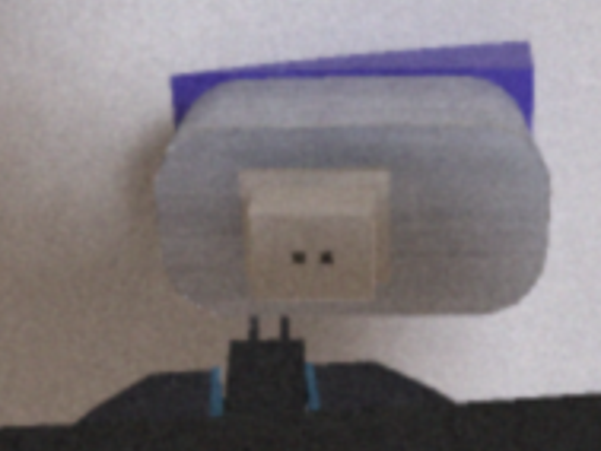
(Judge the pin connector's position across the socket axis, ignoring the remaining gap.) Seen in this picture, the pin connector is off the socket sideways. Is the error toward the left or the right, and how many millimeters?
Toward the left, 3.9 mm
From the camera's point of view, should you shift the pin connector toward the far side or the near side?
The near side
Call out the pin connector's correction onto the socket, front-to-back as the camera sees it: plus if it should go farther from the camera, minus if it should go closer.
-2.8 mm
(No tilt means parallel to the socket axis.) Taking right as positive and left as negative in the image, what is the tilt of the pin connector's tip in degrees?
-3.8°
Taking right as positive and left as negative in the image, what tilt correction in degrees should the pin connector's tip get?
3.8°
